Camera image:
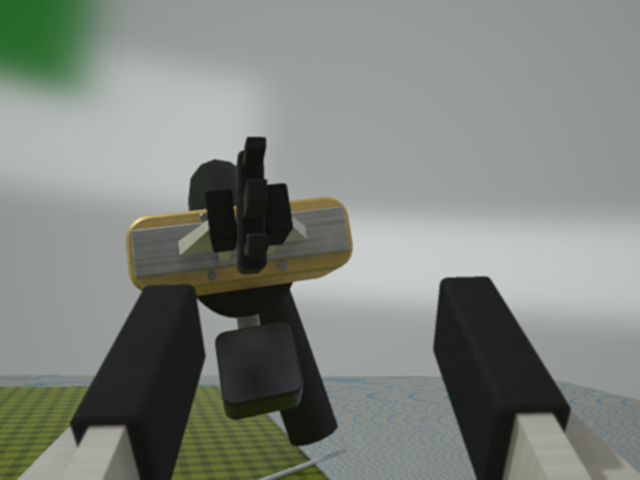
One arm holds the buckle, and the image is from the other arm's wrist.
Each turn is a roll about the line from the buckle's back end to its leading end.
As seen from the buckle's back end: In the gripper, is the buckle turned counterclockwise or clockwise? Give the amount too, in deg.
6° counterclockwise

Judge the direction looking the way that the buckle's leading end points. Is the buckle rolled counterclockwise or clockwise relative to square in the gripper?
Counterclockwise

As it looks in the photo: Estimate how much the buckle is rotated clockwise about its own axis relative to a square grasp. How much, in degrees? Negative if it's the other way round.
6
